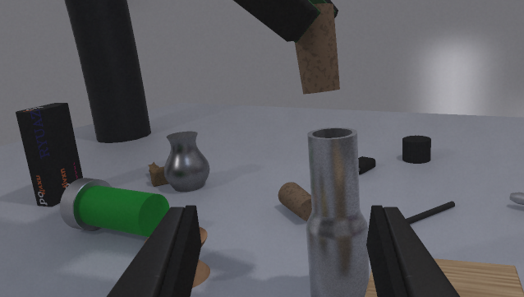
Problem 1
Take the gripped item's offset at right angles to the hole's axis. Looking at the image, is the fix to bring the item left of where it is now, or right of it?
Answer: The fix is to bring it right.

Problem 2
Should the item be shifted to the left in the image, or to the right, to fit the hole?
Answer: It should be shifted to the right.

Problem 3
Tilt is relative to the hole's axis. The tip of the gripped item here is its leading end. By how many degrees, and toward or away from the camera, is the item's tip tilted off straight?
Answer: 6 degrees, toward the camera.

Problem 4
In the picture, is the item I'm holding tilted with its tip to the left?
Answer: No

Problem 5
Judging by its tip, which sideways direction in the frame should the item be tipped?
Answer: Left
